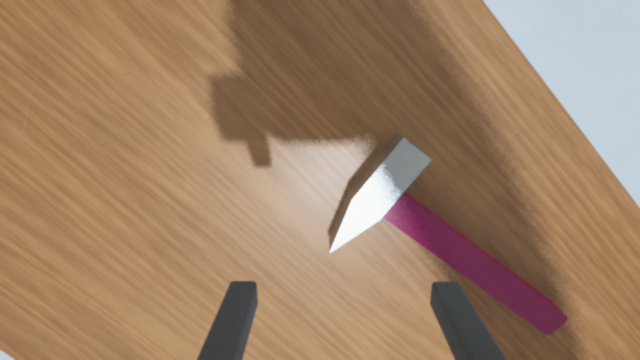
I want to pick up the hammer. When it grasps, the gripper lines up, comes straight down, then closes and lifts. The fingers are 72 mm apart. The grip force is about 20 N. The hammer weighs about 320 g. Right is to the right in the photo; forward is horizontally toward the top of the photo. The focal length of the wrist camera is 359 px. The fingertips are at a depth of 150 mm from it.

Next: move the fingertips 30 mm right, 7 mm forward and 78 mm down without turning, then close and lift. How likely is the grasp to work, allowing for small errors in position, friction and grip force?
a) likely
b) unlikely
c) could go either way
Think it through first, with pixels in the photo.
Open fingertips: [327, 208] and [444, 208]
Their height above the table: 31 mm
Way in: clear.
Between the pads: nothing. They close 8 mm short of it.
Answer: b
